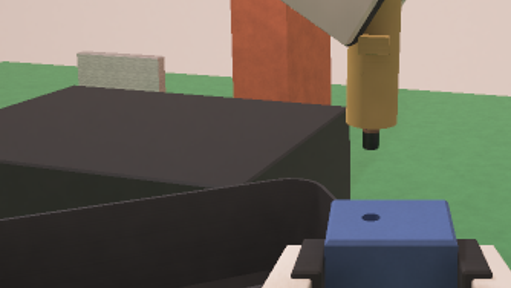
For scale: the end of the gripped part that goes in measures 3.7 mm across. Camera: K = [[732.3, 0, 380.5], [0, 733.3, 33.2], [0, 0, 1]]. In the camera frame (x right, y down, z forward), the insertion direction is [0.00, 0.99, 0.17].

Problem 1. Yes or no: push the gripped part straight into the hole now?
Yes. It's lined up and straight, so slide it straight in.
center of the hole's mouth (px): [371, 217]
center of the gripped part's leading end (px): [370, 147]
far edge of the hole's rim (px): [371, 213]
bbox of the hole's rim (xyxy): [361, 213, 380, 221]
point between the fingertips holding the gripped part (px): [384, 11]
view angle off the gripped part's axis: 72 degrees
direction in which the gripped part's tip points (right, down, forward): [-0.03, 0.99, 0.15]
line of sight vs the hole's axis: 66 degrees
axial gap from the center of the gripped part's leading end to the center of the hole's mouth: 16 mm
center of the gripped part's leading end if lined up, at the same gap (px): [370, 147]
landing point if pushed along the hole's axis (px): [370, 217]
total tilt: 2 degrees
